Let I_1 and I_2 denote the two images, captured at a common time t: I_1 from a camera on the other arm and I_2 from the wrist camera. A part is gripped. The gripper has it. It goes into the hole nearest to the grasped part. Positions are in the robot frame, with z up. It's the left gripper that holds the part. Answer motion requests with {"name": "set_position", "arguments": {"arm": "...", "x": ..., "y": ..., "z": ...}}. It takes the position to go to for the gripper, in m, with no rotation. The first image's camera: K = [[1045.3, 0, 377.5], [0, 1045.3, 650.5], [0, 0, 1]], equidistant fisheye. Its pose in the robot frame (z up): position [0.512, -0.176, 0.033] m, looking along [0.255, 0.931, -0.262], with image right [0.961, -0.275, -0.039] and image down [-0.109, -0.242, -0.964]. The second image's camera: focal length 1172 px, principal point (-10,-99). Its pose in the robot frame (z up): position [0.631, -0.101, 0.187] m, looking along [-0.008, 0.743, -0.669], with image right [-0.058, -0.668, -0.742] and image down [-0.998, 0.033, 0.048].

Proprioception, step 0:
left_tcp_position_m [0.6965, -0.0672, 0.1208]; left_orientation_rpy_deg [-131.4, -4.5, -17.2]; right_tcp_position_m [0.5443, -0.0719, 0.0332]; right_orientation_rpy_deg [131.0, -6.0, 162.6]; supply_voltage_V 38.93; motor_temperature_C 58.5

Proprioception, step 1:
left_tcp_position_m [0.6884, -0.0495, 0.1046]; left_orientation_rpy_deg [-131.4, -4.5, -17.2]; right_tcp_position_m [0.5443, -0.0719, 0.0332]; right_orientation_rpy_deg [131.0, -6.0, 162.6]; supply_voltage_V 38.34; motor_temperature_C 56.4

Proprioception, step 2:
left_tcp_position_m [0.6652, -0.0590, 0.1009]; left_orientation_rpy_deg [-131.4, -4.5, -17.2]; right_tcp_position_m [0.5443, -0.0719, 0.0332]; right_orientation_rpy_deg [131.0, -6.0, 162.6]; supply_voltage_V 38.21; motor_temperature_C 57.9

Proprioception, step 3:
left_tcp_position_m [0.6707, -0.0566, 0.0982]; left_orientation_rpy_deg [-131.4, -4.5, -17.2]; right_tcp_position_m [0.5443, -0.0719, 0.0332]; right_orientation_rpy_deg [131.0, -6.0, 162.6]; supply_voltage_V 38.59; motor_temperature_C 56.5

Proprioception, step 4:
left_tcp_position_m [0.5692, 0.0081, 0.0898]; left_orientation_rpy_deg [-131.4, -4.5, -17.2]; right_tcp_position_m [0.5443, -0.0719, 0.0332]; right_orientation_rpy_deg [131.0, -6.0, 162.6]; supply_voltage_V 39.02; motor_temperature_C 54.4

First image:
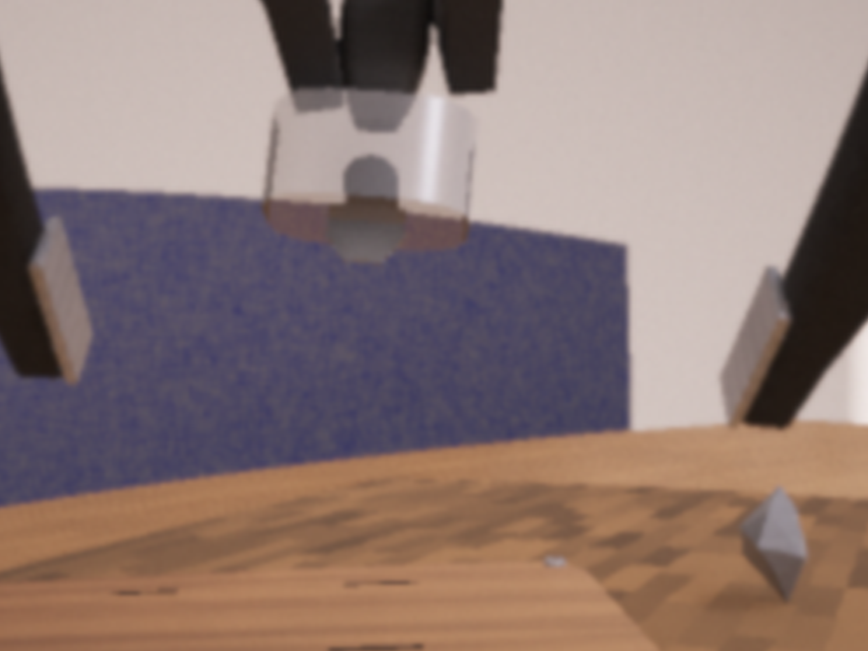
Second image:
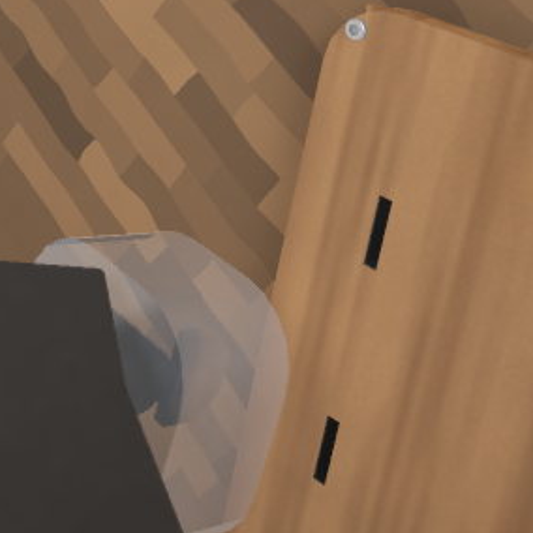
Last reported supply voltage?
39.02 V

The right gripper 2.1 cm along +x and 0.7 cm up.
{"name": "set_position", "arguments": {"arm": "right", "x": 0.5653, "y": -0.0719, "z": 0.0402}}

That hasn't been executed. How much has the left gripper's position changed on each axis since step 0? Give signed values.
[-0.1273, 0.0753, -0.0310]

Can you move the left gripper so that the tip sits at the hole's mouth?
{"name": "set_position", "arguments": {"arm": "left", "x": 0.5729, "y": 0.0177, "z": 0.0300}}
